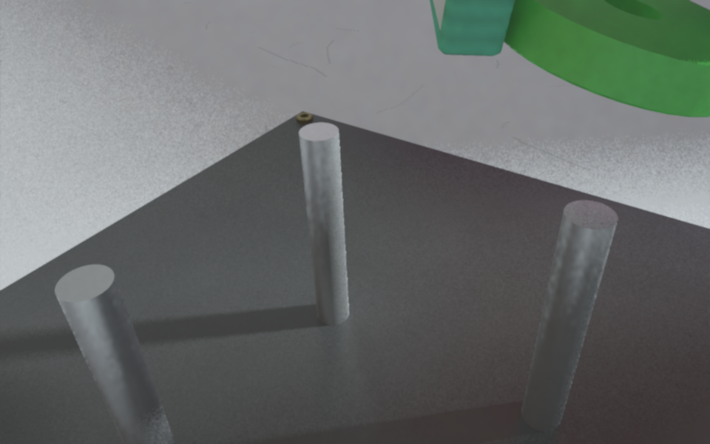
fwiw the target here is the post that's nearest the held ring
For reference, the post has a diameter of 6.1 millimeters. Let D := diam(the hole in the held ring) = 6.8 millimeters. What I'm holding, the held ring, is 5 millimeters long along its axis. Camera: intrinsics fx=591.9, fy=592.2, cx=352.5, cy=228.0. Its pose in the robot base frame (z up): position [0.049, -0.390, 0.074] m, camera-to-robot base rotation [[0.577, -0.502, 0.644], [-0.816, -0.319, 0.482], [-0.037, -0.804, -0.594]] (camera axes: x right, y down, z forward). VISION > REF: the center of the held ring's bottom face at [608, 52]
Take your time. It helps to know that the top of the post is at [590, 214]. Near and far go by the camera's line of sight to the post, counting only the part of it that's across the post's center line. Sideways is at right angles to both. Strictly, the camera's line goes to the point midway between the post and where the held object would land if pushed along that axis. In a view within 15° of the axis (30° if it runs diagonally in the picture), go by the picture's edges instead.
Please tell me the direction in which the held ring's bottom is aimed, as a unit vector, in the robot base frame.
[-0.10, 0.23, -0.97]
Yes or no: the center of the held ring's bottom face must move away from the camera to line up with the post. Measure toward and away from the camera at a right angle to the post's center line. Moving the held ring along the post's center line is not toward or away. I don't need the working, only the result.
No
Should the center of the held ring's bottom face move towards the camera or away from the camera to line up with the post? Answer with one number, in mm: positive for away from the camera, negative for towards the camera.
-9
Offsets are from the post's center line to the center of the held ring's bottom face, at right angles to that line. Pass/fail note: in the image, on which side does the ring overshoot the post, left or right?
Left
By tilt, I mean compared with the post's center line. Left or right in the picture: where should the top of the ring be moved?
Left
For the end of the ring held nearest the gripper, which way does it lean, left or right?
right
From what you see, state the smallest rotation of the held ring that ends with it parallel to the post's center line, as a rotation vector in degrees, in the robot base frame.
[-14, -6, 0]
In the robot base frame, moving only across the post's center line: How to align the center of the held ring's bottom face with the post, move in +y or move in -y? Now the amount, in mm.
-y, 4 mm
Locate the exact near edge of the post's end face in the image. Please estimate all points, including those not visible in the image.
[587, 228]
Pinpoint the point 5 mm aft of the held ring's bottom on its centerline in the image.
[630, 9]
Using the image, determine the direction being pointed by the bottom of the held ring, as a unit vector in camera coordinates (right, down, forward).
[-0.21, 0.75, 0.63]
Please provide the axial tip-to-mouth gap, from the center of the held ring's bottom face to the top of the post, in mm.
16 mm
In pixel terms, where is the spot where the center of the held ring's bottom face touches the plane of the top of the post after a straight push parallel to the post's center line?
[581, 172]
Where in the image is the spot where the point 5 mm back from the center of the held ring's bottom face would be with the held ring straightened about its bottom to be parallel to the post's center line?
[618, 7]
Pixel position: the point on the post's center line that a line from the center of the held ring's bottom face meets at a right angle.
[622, 85]
